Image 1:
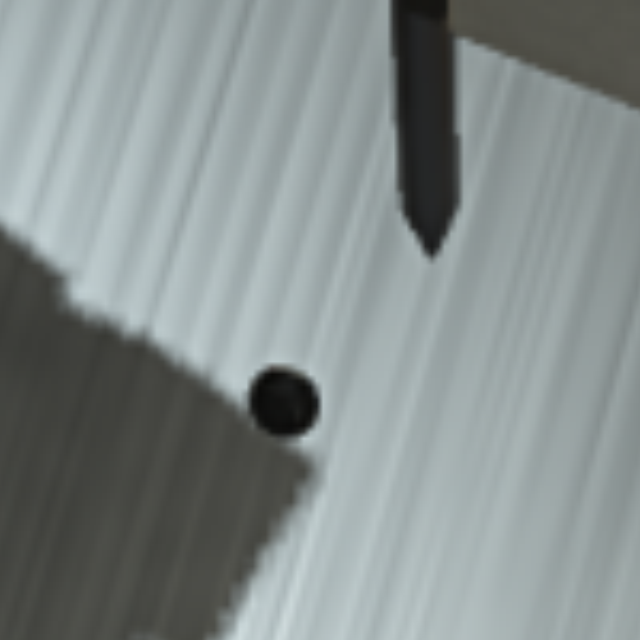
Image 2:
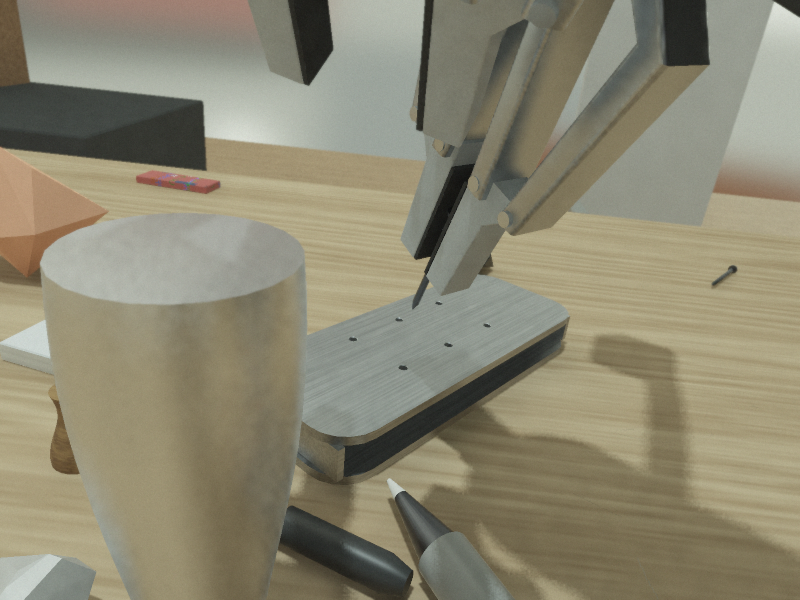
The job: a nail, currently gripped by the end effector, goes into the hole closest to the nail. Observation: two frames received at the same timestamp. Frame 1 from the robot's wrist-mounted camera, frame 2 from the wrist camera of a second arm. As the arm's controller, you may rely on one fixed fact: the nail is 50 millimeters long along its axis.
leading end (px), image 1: (431, 256)
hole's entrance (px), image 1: (284, 401)
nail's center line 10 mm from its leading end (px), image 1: (426, 121)
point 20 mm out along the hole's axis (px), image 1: (404, 276)
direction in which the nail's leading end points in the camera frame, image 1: [-0.02, 0.36, 0.93]
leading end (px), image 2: (412, 309)
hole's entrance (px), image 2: (403, 367)
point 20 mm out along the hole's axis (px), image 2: (408, 323)
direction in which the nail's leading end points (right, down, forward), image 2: [-0.27, 0.64, 0.72]
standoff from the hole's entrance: 26.0 mm
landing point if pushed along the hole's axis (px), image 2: (406, 366)
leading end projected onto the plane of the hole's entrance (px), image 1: (271, 422)

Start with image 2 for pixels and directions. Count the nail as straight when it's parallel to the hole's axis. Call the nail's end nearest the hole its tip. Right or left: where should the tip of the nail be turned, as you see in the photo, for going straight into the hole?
right

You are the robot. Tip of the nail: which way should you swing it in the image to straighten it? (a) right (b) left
a

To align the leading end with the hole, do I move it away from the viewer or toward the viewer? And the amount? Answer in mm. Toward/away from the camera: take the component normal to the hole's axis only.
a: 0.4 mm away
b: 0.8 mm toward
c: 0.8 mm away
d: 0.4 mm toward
b

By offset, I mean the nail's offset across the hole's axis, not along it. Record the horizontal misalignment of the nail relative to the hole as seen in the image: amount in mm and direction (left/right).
1.1 mm right

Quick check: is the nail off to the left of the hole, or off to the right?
It's off to the right.

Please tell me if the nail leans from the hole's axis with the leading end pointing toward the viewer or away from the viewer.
away
